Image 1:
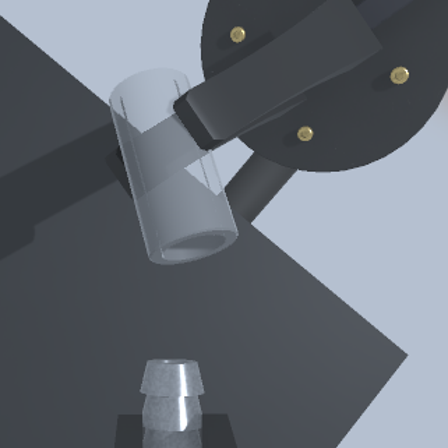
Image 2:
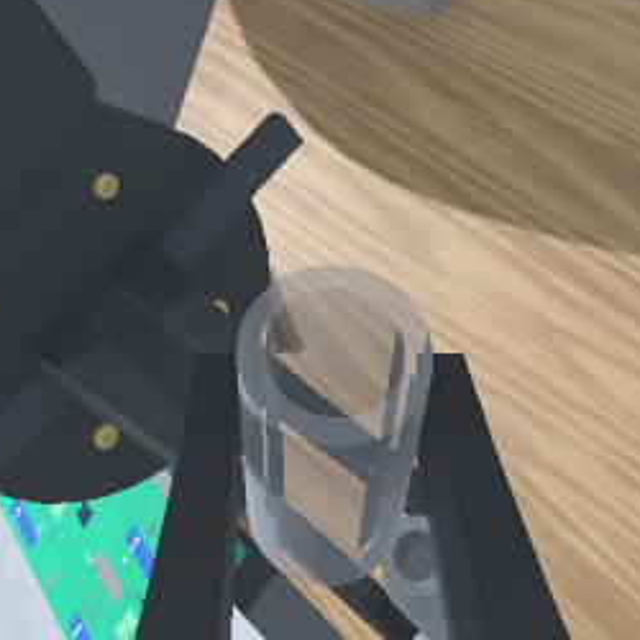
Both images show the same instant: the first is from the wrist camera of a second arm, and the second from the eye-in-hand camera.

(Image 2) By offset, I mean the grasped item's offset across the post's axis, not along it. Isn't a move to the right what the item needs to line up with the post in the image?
Yes

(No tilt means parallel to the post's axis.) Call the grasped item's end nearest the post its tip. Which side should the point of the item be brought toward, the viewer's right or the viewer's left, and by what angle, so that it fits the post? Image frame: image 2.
The viewer's right, 19.1°

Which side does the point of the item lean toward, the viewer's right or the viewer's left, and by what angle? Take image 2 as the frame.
The viewer's left, 19.1°

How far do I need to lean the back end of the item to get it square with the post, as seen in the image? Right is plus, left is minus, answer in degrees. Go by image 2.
-19.1°

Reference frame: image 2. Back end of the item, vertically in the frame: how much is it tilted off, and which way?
1.5°, up

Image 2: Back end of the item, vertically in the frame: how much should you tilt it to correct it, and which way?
1.5°, down
